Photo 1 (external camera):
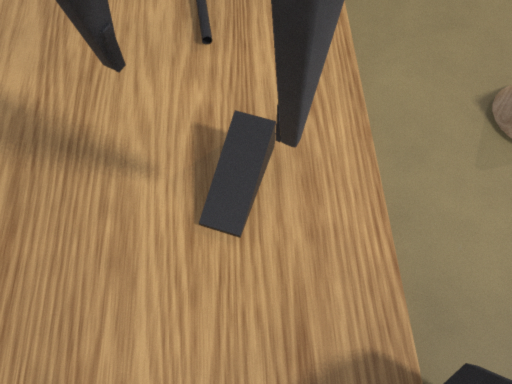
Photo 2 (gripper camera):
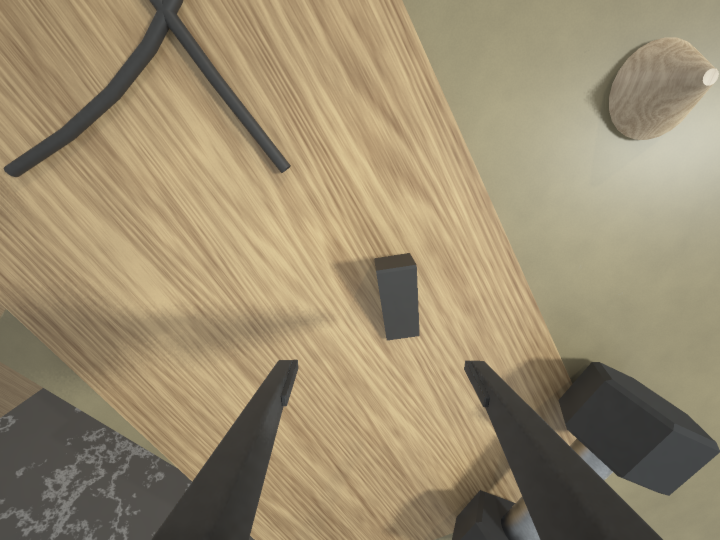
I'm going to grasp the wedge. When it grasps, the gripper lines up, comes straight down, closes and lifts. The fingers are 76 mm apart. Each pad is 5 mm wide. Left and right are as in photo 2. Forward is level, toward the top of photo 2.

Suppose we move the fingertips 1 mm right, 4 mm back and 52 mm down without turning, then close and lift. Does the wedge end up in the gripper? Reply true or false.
false

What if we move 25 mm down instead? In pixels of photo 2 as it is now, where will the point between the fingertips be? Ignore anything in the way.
[378, 335]

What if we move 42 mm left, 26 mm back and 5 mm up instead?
[290, 417]

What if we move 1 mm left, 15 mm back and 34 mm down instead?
[375, 348]

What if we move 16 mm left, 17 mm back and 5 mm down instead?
[347, 386]

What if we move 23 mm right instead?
[431, 364]

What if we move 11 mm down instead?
[379, 350]

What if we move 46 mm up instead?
[390, 455]
